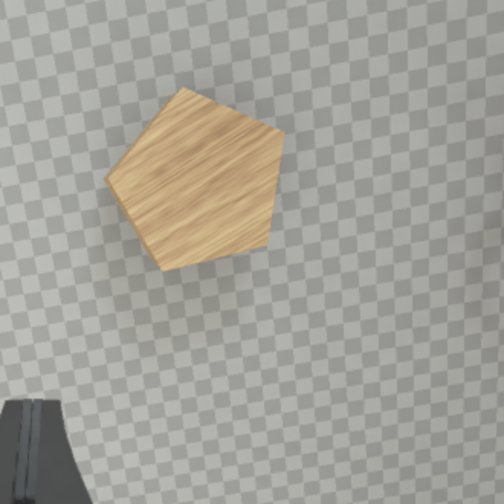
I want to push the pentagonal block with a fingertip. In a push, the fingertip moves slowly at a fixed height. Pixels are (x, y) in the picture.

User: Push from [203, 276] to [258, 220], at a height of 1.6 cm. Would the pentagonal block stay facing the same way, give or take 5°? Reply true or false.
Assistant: false
